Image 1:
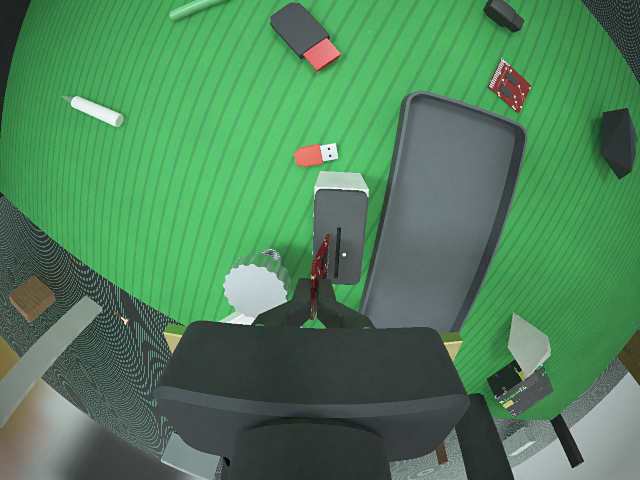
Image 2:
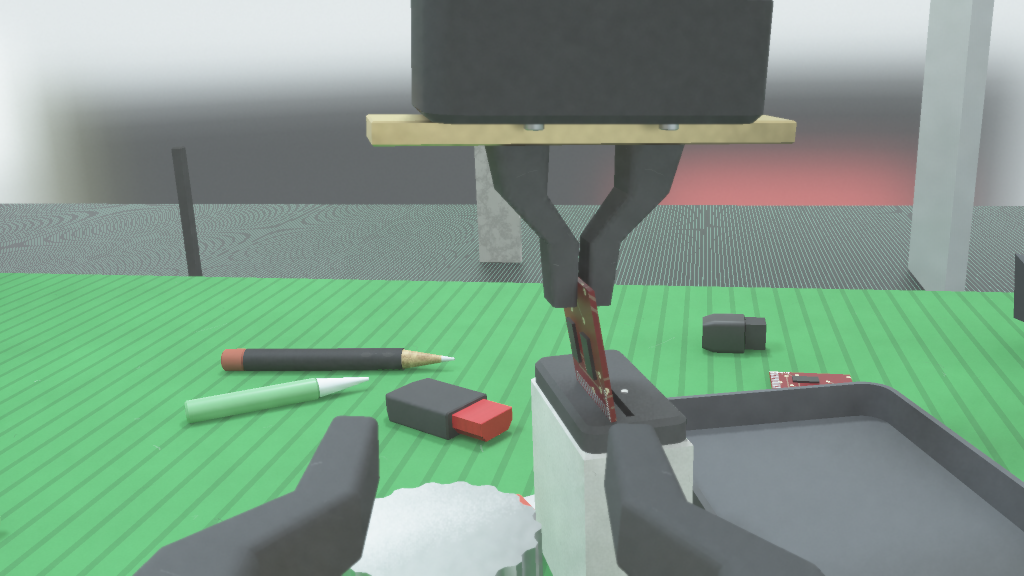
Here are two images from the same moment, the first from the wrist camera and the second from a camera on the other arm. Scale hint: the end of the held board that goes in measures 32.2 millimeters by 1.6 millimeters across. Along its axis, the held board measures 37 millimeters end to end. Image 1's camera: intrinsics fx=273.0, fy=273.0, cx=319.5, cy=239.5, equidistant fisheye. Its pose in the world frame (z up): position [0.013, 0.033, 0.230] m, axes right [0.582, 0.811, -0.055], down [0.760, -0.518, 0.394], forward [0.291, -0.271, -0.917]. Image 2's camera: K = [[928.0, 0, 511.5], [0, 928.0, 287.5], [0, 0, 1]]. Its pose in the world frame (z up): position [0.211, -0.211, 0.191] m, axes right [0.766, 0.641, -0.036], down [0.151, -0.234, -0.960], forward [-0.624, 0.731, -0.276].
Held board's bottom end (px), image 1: (327, 259)
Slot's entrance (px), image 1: (337, 254)
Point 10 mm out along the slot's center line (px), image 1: (337, 262)
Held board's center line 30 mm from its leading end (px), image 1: (315, 286)
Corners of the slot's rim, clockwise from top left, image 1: (337, 227), (341, 227), (337, 278), (333, 278)
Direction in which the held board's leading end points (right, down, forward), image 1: [0.21, -0.38, 0.90]
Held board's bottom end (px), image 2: (595, 399)
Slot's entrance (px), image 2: (611, 393)
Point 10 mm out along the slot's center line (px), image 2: (611, 360)
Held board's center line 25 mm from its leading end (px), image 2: (581, 317)
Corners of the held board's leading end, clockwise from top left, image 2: (577, 380), (582, 379), (617, 421), (611, 423)
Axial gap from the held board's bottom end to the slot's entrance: 0.3 mm
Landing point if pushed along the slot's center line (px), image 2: (595, 400)
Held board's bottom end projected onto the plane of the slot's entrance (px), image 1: (327, 259)
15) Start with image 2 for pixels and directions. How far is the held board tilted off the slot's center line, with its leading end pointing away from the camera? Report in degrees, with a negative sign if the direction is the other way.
2.5
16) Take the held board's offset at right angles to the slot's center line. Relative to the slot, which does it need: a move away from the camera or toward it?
away
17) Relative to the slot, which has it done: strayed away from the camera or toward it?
toward
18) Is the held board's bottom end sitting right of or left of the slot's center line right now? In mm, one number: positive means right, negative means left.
-4.4
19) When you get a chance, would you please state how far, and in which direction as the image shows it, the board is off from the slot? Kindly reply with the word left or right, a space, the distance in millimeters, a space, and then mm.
left 4.4 mm
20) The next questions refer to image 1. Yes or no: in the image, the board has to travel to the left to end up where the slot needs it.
No
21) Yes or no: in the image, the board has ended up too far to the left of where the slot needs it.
Yes
